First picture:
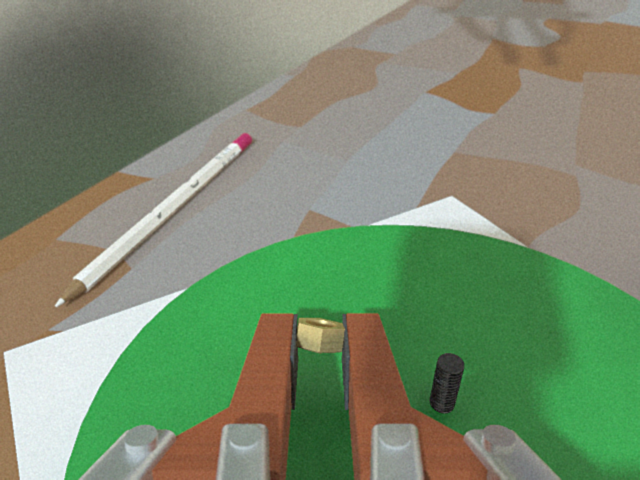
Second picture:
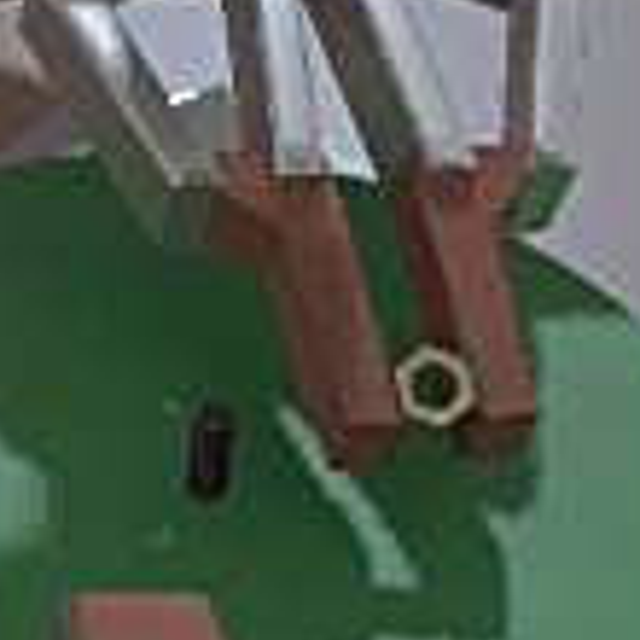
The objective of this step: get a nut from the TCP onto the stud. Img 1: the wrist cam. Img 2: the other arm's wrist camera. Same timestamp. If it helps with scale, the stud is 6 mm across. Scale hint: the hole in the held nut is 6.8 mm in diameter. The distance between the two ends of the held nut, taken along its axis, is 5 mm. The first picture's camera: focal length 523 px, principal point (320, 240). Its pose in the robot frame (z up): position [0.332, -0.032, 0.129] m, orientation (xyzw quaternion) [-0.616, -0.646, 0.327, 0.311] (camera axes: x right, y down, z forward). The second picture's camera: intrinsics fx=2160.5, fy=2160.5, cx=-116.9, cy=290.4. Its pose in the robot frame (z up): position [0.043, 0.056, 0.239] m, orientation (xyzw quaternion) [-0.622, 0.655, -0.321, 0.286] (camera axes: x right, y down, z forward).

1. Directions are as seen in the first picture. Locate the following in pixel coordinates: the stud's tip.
(451, 362)
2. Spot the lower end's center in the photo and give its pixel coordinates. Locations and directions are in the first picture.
(318, 346)
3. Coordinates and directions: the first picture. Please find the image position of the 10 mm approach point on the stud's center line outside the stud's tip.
(458, 329)
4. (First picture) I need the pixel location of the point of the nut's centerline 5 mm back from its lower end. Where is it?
(321, 323)
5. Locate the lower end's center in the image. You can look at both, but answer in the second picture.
(427, 395)
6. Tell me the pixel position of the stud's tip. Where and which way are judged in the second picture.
(216, 415)
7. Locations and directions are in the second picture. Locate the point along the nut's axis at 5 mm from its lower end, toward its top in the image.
(434, 386)
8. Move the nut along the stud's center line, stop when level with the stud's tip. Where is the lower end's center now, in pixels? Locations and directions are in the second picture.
(423, 411)
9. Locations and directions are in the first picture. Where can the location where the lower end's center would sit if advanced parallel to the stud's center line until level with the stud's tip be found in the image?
(318, 356)
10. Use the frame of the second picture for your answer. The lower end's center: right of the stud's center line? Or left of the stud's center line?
Right
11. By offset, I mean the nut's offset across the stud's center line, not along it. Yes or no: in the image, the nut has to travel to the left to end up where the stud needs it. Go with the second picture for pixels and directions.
Yes
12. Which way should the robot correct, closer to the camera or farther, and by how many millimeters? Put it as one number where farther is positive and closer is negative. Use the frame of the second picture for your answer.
-9.4 mm
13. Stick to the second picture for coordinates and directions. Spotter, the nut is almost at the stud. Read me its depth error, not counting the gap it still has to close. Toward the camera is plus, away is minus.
-9.4 mm
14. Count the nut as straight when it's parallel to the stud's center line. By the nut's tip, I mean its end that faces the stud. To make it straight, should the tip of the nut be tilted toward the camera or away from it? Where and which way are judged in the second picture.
The tip should be tilted 34° toward the camera.
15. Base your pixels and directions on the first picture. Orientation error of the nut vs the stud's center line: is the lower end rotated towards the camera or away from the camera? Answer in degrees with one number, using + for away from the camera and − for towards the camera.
-35
